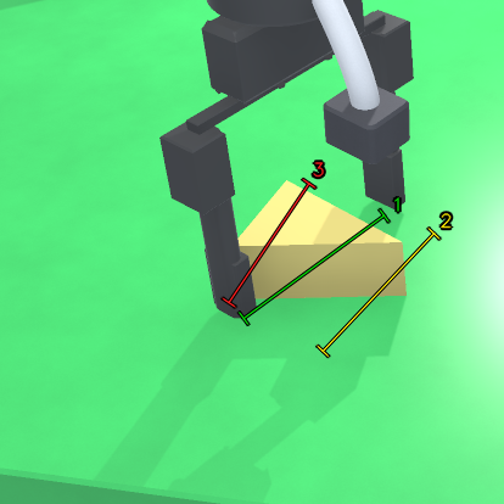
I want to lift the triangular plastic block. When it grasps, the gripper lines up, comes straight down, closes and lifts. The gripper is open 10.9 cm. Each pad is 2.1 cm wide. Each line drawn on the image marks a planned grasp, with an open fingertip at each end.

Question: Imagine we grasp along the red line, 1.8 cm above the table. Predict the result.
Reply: It's held firmly, and lifts cleanly.
